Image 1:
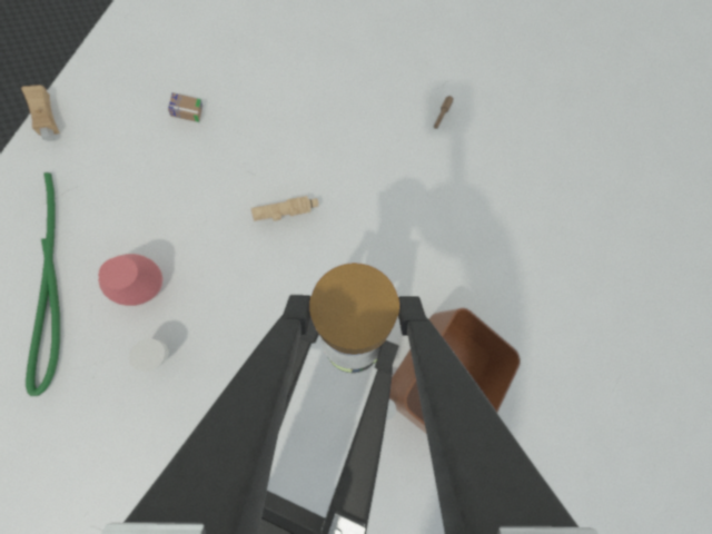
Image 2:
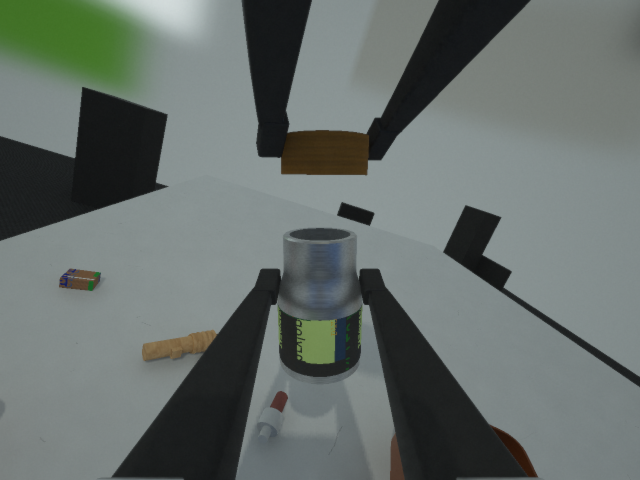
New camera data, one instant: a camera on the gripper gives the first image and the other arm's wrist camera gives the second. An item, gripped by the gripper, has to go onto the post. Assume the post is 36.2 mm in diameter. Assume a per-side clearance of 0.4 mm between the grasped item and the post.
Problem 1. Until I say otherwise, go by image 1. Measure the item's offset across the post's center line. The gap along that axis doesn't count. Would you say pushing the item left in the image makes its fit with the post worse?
No
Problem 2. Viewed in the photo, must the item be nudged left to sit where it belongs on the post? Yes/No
Yes
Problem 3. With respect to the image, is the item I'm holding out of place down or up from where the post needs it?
down
